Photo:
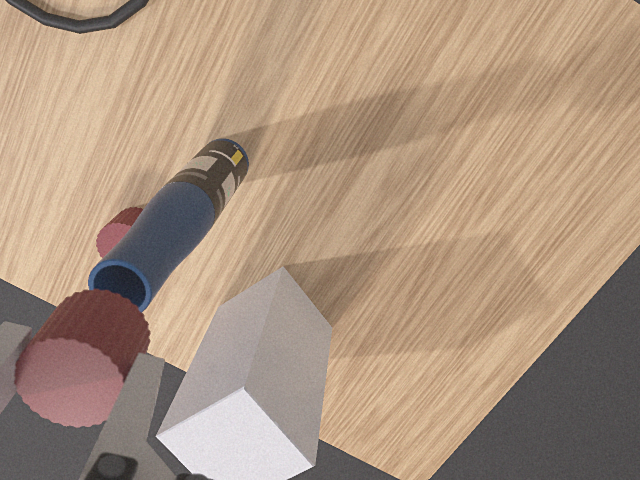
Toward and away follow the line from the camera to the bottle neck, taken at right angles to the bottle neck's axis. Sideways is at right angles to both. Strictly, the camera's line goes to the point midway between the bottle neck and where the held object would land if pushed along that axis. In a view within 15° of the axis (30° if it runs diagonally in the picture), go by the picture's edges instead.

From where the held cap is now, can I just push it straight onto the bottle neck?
No. Tilt the held cap's rear end 4° to the left, pivoting on its leading end. Shift the held cap 3 mm to the left and 1 mm toward the viewer. Then guide it straight on.
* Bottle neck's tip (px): (119, 289)
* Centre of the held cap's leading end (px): (102, 331)
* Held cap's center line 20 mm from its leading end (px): (71, 382)
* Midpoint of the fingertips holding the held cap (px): (82, 365)
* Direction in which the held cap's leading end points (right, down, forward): [0.01, -0.42, 0.91]
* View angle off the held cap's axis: 39°
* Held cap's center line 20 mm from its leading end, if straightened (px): (63, 380)
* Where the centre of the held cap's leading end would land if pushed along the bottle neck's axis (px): (127, 298)
